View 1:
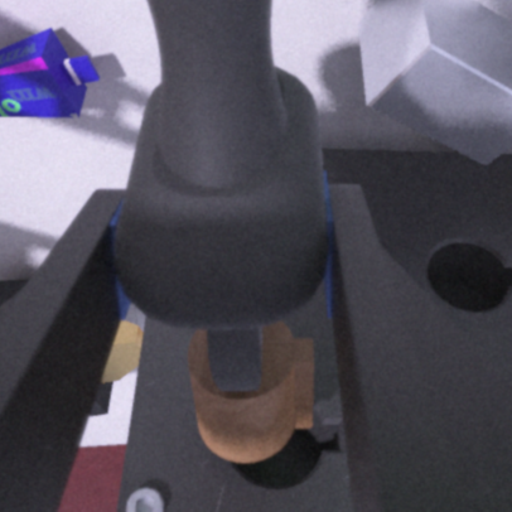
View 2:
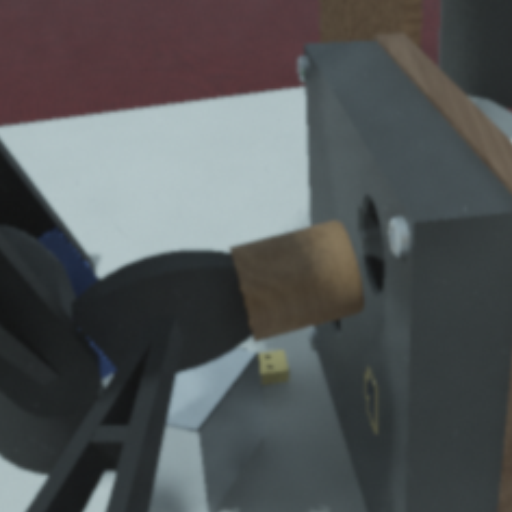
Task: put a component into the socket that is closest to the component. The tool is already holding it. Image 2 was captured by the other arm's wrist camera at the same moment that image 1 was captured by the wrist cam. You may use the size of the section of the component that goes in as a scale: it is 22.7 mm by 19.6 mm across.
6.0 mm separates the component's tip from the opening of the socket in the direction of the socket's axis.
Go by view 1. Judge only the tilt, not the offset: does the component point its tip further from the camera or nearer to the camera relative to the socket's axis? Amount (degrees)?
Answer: 8° nearer
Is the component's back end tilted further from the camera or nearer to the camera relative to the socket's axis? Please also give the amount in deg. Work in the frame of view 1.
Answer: 8° further
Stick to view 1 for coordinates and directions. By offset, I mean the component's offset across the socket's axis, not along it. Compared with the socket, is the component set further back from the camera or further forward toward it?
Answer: Further back
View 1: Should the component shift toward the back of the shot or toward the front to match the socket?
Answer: Toward the front
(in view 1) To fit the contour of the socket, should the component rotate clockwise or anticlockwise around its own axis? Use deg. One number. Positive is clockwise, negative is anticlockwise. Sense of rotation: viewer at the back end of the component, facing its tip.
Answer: 1
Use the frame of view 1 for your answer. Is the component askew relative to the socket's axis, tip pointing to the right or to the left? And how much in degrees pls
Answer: 3° right
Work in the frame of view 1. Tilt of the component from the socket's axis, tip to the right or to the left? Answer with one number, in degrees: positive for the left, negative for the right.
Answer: -3
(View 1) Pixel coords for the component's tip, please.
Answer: (247, 418)
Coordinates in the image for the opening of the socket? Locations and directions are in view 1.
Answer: (276, 434)
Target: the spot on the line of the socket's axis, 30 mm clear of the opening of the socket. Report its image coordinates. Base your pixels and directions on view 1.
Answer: (281, 366)
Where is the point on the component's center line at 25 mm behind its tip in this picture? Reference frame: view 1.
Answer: (241, 342)
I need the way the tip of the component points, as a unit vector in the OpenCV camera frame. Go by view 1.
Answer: [0.01, 0.77, 0.63]
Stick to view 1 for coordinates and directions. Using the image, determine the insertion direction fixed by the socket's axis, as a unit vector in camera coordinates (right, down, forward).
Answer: [-0.04, 0.68, 0.73]
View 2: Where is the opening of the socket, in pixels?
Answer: (372, 245)
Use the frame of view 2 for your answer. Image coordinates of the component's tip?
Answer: (350, 265)
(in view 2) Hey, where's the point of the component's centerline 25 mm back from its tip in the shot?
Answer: (228, 298)
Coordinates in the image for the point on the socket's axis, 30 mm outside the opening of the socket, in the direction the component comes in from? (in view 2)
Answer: (226, 261)
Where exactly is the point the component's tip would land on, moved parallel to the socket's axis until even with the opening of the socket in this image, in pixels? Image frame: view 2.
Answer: (379, 262)
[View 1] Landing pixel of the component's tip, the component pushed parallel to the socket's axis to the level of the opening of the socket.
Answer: (247, 429)
